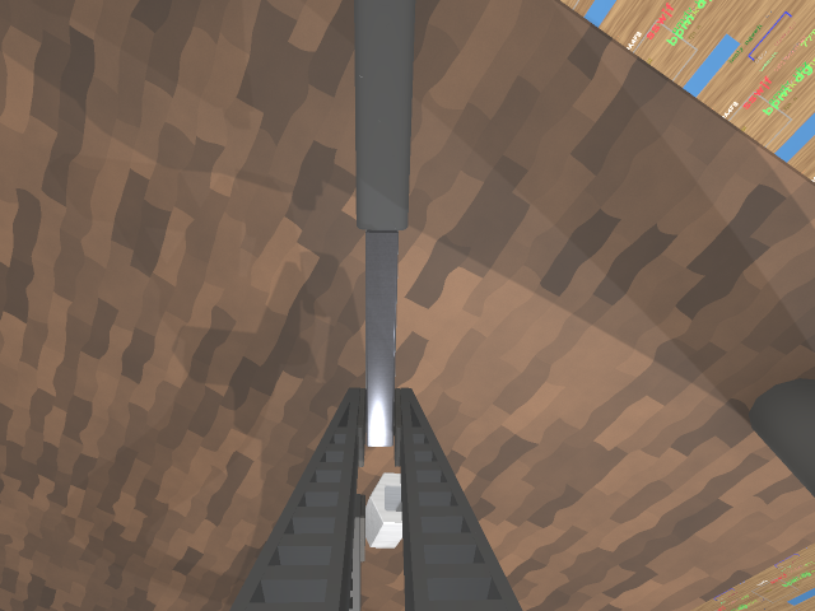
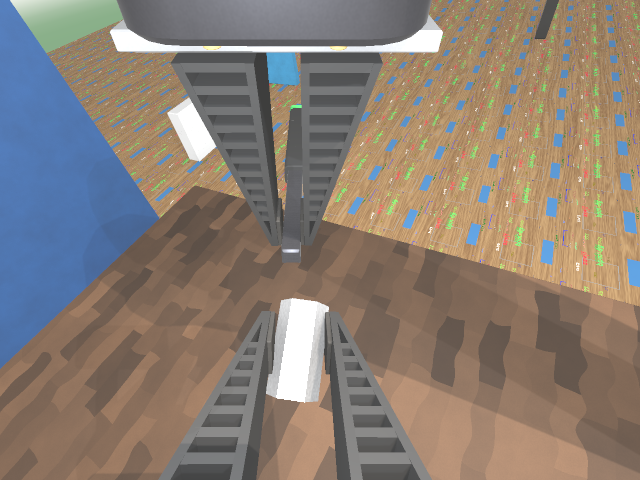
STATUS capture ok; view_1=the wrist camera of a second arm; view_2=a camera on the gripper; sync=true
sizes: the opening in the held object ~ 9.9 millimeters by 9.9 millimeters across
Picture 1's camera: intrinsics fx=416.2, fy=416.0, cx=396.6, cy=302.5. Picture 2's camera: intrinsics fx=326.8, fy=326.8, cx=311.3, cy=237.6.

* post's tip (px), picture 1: (379, 439)

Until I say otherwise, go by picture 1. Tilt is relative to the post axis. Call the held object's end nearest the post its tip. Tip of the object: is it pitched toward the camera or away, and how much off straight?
Toward, 27°

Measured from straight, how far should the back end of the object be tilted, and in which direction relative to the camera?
27°, toward the camera
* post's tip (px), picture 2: (291, 257)
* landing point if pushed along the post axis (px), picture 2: (305, 258)
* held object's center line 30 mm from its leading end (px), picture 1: (385, 519)
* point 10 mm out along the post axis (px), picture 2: (290, 272)
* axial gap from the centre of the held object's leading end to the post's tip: 27.3 mm

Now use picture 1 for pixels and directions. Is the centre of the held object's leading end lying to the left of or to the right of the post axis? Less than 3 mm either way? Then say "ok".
right

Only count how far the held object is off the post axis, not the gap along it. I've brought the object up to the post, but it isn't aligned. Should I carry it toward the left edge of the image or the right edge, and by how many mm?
The left edge, 7.1 mm
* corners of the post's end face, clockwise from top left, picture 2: (282, 252), (298, 252), (299, 263), (283, 263)
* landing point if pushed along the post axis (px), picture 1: (399, 438)
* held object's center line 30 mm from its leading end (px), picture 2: (294, 376)
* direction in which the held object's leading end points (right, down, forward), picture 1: [0.18, -0.66, -0.73]
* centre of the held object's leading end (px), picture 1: (397, 497)
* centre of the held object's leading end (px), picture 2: (305, 303)
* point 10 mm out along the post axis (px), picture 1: (379, 462)

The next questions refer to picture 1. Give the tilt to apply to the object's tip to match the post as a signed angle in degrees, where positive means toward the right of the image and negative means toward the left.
-9°

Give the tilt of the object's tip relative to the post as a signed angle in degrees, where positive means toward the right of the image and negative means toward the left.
+9°
